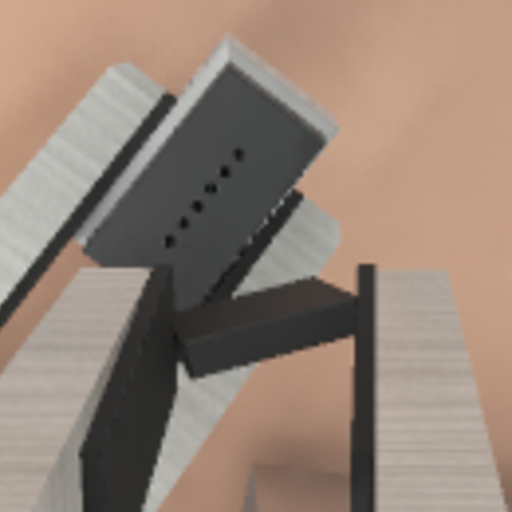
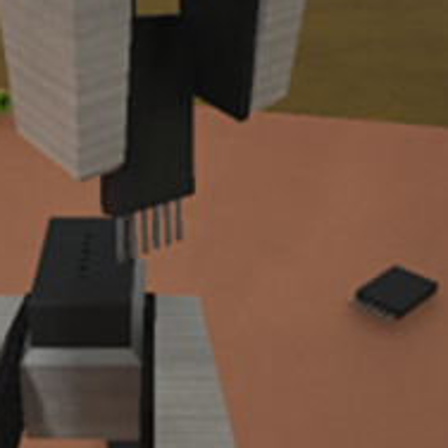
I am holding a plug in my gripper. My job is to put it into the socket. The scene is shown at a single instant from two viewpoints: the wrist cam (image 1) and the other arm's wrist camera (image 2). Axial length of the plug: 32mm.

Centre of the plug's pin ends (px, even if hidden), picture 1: (236, 305)
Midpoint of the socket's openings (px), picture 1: (204, 198)
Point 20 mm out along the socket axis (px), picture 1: (199, 236)
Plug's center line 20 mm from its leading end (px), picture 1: (258, 323)
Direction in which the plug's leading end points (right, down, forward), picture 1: [-0.21, 0.01, 0.98]
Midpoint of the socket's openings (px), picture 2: (86, 254)
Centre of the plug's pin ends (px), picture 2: (150, 250)
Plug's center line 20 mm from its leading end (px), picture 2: (147, 108)
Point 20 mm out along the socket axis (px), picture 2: (80, 129)
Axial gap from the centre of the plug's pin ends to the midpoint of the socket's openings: 4.4 mm
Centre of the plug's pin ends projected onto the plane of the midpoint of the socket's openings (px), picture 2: (151, 277)
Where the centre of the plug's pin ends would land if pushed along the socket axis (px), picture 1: (237, 295)
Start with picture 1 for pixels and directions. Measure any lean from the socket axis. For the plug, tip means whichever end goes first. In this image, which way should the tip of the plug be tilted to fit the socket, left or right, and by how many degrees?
Right, 6 degrees
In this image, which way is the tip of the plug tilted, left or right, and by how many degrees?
Left, 6 degrees
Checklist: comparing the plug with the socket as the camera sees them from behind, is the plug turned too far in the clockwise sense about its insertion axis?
Yes
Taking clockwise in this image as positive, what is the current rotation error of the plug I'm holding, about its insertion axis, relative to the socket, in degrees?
+39°
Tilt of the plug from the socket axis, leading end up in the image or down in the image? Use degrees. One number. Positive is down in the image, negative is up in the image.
10
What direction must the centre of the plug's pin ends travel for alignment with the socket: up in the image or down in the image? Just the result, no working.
Up
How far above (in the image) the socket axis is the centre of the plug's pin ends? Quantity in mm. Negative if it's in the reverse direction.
-11.4
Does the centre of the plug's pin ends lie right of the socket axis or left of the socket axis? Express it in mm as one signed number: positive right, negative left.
3.5
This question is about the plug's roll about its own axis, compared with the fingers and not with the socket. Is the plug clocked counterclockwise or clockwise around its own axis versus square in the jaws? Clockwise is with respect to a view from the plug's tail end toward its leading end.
Counterclockwise
